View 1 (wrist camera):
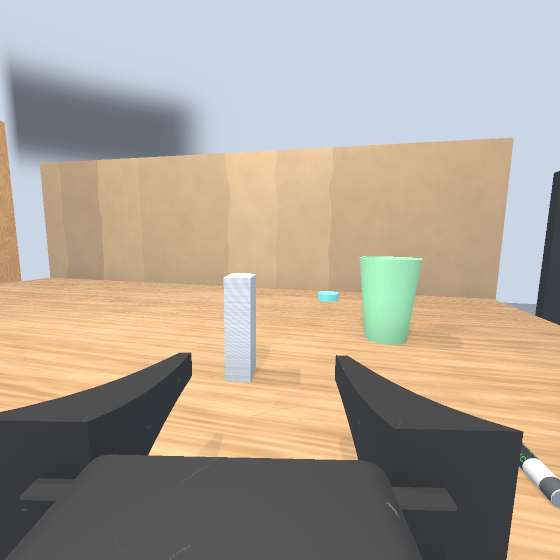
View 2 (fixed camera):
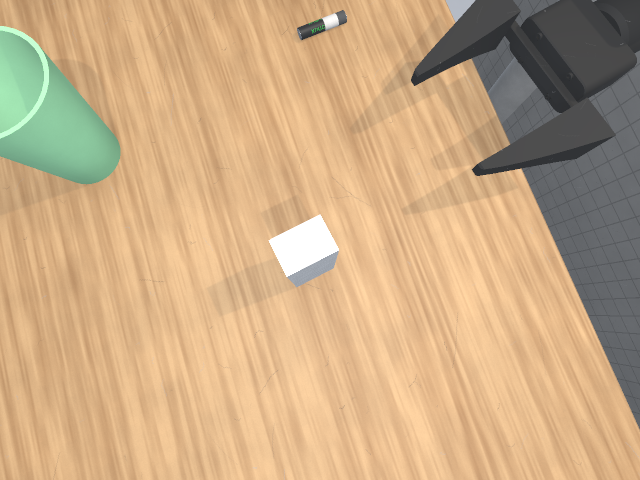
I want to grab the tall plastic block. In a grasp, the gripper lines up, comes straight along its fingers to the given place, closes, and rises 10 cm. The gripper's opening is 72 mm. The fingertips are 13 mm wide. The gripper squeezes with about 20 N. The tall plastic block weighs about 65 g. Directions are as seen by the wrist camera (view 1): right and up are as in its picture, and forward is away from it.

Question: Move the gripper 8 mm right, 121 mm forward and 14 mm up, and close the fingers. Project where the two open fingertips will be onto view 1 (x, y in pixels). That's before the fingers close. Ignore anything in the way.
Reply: (240, 311) and (319, 312)

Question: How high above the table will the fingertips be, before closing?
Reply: 62 mm

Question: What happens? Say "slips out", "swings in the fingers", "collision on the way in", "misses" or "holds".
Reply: collision on the way in

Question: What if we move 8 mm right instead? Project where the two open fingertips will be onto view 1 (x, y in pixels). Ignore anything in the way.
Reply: (208, 364) and (351, 366)

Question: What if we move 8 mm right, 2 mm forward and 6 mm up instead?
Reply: (208, 351) and (350, 354)
